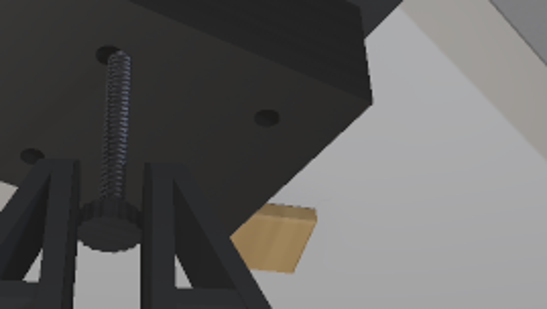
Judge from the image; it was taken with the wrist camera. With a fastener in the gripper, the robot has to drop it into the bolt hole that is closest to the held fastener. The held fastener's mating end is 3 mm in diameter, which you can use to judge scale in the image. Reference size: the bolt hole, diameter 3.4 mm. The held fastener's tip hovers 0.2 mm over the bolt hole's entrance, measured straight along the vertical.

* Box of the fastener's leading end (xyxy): [108, 50, 132, 66]
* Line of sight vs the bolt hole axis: 46°
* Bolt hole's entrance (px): [109, 55]
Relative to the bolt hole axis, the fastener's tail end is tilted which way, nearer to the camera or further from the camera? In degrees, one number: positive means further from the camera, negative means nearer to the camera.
3
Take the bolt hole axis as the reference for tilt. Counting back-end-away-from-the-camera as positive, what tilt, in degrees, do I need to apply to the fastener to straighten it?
-3 degrees
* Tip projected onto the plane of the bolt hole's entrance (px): [120, 57]
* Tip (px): [120, 58]
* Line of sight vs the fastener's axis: 49°
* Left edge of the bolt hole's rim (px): [95, 54]
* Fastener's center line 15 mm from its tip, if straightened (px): [114, 155]
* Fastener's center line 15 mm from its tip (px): [114, 159]
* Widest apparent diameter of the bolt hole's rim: 28 px
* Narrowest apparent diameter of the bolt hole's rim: 20 px
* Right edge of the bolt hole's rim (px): [123, 56]
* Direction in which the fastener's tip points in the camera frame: [0.05, -0.78, 0.63]
